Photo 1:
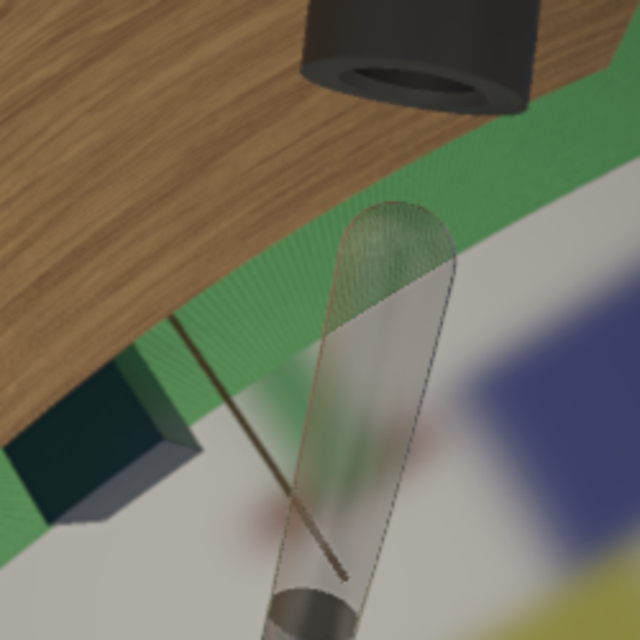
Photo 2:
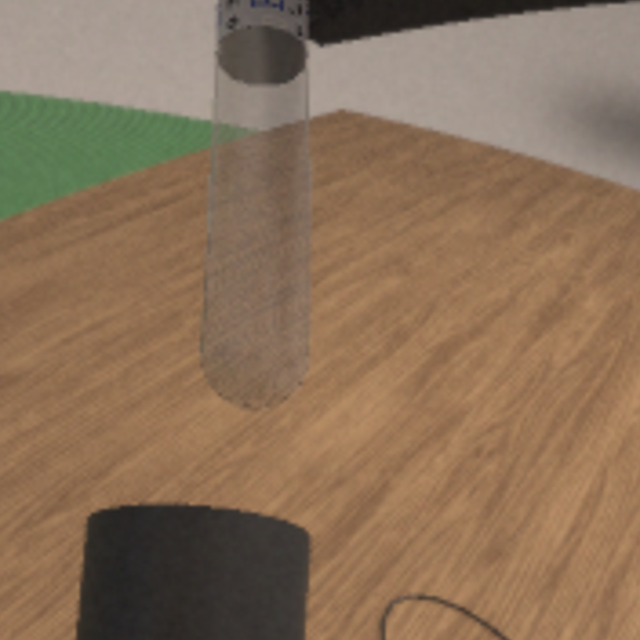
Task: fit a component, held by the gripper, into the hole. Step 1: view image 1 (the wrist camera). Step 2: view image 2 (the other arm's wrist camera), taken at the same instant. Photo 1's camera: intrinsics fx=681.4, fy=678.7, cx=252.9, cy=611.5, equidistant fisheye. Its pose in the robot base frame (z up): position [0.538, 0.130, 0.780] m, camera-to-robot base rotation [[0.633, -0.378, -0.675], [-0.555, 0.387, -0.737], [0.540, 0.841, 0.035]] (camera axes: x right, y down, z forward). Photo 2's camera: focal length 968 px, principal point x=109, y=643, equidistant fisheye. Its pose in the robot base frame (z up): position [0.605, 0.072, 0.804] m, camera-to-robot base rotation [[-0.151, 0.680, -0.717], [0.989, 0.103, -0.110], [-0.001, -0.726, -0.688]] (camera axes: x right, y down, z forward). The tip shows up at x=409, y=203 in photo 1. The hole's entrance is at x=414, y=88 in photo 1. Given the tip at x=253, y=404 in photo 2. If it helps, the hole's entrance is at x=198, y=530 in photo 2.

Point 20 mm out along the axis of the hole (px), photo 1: x=386, y=287
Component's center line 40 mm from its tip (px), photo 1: x=320, y=586
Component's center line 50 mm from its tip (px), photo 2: x=261, y=20
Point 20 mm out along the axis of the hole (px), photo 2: x=212, y=331
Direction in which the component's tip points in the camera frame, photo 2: [-0.08, 0.99, -0.15]
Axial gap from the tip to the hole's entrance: 11.7 mm
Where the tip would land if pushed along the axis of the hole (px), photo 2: x=245, y=528
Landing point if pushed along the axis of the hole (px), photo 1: x=427, y=78
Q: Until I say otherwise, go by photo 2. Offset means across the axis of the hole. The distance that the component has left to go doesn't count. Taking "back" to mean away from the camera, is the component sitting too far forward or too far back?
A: too far forward
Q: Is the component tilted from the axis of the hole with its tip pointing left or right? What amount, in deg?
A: Right, 1 degree
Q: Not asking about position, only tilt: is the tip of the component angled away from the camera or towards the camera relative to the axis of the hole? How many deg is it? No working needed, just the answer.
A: Towards, 4 degrees
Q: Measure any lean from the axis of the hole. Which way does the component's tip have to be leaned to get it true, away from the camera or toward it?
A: Away
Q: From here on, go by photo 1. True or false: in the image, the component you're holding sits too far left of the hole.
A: False
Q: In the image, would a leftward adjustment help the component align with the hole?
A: Yes
